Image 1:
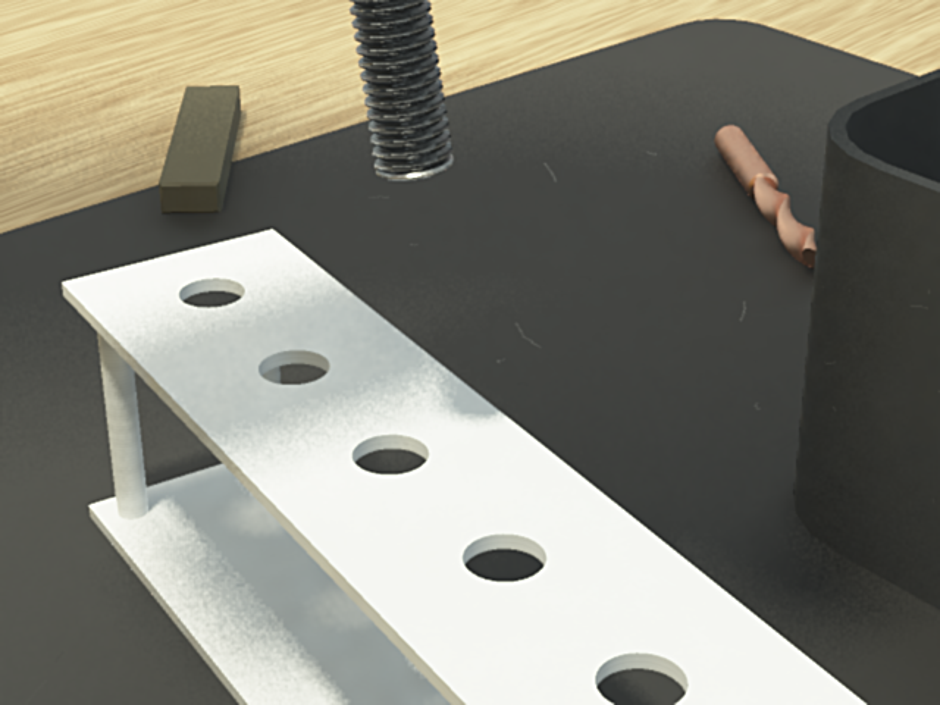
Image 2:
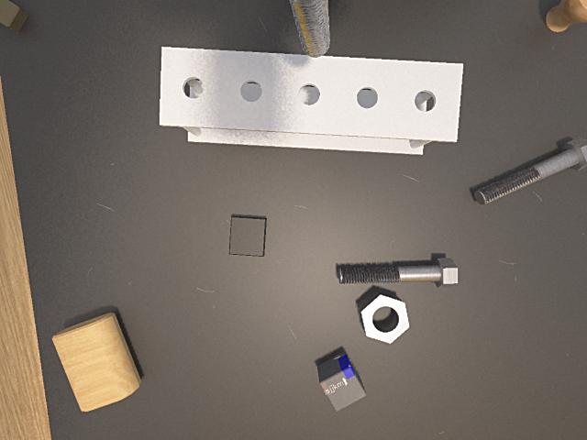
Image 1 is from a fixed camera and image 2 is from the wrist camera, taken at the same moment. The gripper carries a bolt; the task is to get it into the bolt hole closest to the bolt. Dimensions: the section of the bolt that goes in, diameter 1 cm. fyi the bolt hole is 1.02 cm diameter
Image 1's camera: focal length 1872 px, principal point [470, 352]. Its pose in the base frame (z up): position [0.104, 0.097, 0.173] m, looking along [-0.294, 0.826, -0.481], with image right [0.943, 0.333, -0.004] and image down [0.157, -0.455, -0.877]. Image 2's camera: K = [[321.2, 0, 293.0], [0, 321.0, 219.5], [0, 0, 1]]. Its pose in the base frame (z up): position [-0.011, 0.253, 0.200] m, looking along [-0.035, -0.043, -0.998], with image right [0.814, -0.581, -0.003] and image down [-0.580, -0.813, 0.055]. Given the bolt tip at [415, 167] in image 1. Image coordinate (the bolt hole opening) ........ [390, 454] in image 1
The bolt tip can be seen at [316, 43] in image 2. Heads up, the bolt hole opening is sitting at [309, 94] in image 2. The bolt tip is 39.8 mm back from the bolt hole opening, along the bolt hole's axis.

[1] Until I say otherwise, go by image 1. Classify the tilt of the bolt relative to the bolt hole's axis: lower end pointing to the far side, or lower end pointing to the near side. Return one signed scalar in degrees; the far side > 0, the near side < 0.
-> -5
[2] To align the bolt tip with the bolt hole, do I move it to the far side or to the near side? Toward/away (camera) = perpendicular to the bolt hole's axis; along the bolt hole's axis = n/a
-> Near side
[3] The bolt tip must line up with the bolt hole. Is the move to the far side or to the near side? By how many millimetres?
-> Near side, 1.9 mm
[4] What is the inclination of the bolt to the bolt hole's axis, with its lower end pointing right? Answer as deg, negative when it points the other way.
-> +7
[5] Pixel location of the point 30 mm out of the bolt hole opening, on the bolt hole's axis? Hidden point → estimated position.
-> [384, 247]
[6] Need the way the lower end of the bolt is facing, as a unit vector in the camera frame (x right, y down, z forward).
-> [0.13, 0.90, 0.41]
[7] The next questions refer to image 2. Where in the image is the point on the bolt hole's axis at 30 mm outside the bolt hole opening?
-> [312, 68]
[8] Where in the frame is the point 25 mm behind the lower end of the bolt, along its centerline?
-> [309, 5]
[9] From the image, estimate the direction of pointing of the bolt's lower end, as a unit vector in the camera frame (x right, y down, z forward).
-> [0.14, -0.12, 0.98]
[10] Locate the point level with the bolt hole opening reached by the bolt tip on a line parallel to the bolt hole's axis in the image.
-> [310, 84]
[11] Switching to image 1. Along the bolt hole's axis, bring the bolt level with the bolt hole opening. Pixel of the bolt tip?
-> [420, 446]
